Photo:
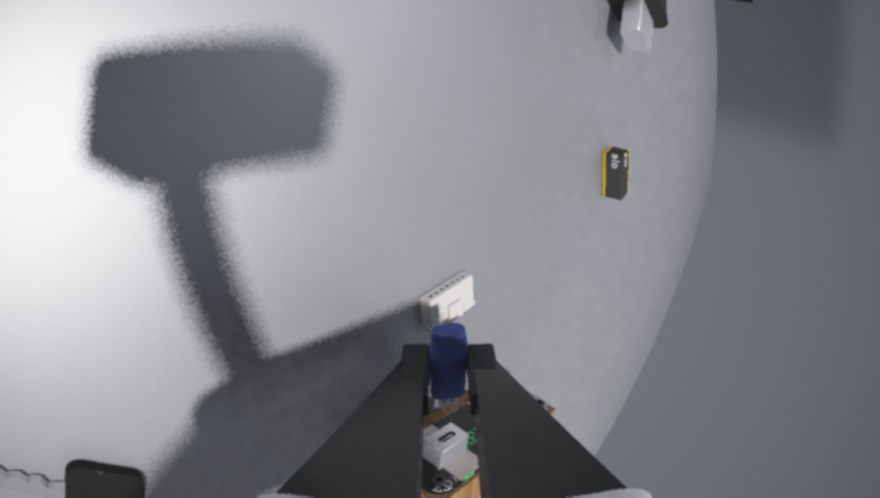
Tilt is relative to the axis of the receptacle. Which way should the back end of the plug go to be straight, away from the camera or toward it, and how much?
Away from the camera, 8 degrees.

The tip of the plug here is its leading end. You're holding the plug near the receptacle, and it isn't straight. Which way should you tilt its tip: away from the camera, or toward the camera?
toward

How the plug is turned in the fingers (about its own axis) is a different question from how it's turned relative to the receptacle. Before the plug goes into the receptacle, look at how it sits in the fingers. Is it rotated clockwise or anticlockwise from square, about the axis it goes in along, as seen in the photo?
It's rotated anticlockwise from square.

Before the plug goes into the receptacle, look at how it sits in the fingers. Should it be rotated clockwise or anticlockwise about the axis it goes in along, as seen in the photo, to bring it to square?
It should be rotated clockwise.

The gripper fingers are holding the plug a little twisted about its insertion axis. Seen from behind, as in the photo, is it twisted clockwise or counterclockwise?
Counterclockwise

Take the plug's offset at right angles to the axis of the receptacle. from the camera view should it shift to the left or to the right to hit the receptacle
to the right

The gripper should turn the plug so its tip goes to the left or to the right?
So the tip goes to the left.

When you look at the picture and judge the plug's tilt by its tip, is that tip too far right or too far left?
The tip is too far right.

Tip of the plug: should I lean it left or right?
Left.

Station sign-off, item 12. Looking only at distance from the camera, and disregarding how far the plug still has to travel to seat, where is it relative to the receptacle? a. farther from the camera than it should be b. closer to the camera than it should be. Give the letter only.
a

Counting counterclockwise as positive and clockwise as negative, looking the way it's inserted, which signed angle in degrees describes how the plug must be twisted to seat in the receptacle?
30°
